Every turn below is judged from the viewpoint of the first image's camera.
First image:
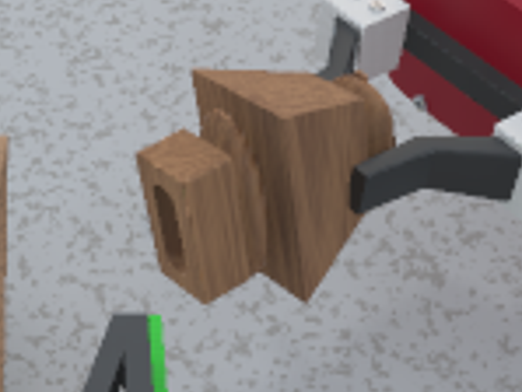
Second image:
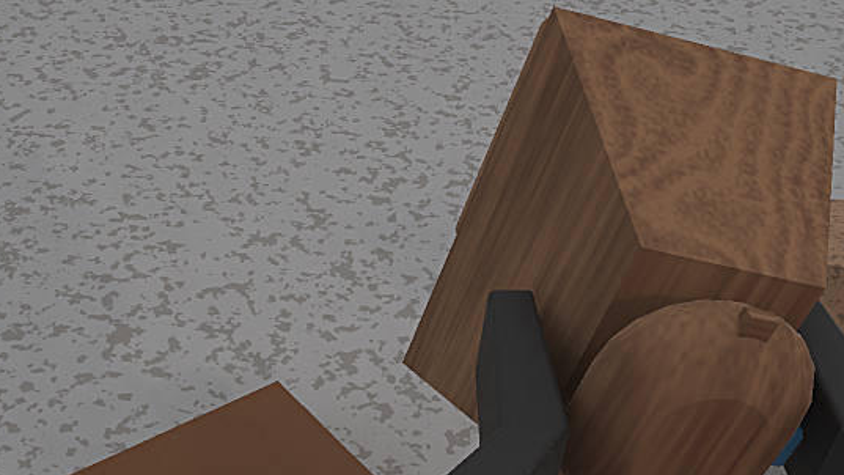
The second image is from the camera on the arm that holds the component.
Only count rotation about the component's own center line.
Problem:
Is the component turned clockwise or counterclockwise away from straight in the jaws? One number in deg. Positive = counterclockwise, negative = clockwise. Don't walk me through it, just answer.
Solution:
14

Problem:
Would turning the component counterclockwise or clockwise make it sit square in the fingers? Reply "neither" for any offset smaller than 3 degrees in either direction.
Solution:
clockwise
